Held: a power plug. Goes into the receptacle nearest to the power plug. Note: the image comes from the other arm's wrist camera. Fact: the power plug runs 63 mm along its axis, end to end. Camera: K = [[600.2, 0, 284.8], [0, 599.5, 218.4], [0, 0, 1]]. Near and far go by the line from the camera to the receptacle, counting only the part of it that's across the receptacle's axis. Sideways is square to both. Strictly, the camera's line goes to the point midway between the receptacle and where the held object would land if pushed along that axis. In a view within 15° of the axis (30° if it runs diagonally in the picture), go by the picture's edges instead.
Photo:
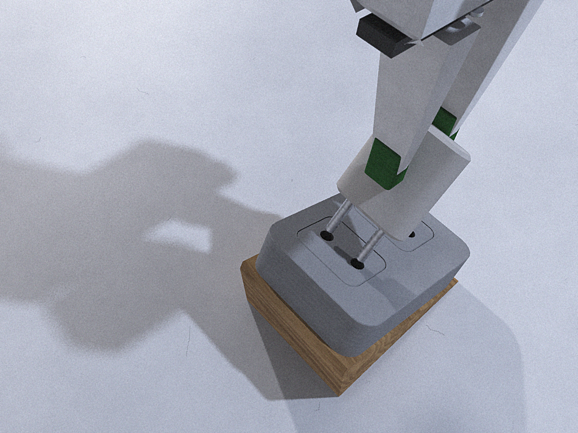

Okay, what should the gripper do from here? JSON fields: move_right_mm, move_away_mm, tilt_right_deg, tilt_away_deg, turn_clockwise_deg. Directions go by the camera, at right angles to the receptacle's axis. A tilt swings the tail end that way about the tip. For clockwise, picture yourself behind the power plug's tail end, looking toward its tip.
{"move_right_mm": 0.3, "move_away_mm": 1.9, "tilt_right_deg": -9, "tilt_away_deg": -19, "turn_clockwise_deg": 1}

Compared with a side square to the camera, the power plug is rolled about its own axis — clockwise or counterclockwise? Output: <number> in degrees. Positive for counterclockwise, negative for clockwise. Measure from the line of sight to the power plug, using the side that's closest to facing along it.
-16
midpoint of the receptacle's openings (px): (341, 249)
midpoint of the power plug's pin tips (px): (343, 245)
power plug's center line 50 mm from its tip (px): (414, 153)
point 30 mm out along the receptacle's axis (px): (368, 200)
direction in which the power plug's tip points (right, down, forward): [-0.54, 0.76, 0.37]
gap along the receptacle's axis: 4.2 mm
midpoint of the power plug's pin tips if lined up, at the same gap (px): (345, 243)
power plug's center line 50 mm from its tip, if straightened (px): (391, 156)
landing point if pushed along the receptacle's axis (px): (340, 251)
